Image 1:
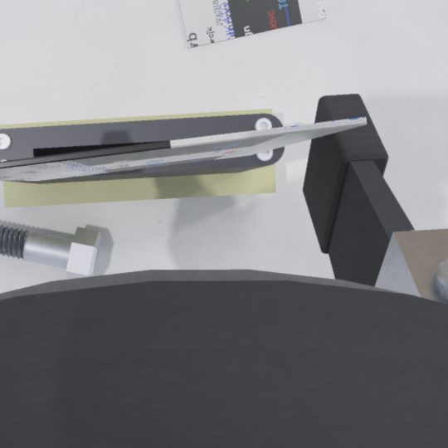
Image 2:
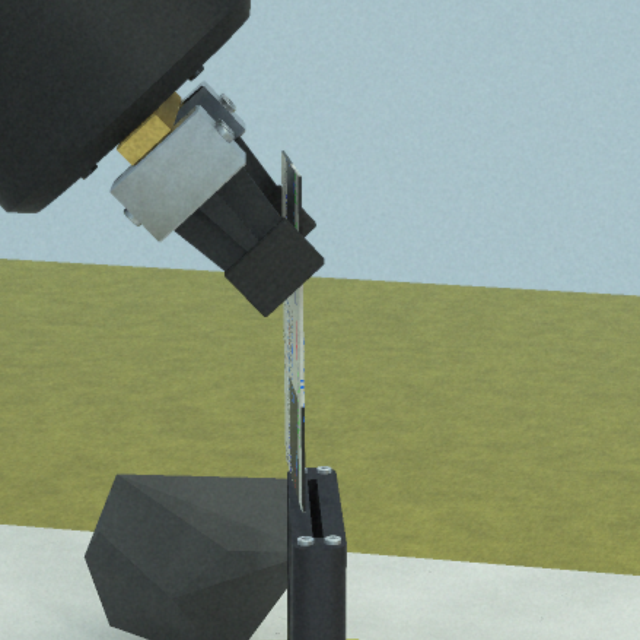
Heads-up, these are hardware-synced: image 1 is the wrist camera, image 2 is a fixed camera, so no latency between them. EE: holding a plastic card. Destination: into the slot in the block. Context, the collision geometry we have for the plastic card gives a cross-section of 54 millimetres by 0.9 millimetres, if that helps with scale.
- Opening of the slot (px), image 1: (138, 147)
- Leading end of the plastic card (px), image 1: (143, 166)
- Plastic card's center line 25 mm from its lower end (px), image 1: (143, 163)
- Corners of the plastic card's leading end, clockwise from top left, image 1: (43, 176), (244, 152), (244, 155), (43, 180)
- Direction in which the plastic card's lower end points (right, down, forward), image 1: [0.02, -0.06, 1.00]
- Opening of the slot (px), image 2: (315, 507)
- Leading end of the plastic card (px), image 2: (295, 484)
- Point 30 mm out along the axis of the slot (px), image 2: (315, 397)
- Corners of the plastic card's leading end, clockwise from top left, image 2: (285, 459), (289, 458), (305, 511), (301, 511)
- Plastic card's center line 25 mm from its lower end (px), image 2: (293, 392)
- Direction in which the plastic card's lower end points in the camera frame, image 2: [-0.01, 0.98, 0.18]
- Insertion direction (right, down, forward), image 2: [-0.03, 0.99, 0.17]
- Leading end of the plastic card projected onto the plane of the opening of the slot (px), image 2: (295, 508)
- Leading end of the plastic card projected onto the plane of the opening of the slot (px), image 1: (143, 167)
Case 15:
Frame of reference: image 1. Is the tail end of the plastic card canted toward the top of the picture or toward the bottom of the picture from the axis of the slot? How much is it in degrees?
1° down
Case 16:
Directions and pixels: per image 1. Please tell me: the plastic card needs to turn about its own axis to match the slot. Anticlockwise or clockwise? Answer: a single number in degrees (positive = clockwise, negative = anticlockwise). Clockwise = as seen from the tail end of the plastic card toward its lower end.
+4
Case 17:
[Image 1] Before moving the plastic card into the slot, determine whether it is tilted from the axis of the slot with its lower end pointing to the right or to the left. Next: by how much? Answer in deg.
1° left
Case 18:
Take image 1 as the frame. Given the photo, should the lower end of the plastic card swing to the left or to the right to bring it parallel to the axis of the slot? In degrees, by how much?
1° right
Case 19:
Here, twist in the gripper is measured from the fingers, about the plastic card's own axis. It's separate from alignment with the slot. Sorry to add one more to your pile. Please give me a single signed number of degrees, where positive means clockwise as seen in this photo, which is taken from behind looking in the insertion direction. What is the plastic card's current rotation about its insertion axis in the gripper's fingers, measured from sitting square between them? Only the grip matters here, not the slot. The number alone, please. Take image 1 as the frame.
-3
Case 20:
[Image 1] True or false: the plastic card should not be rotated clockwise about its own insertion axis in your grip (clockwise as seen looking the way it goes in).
False
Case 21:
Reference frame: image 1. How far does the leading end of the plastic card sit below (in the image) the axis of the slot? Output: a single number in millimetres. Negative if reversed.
+5.2
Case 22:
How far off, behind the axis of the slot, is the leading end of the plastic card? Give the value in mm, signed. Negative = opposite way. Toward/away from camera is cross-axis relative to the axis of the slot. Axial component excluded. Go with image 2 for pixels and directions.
-1.2
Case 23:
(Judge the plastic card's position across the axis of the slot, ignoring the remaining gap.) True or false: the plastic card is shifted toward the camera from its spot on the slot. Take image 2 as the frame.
True
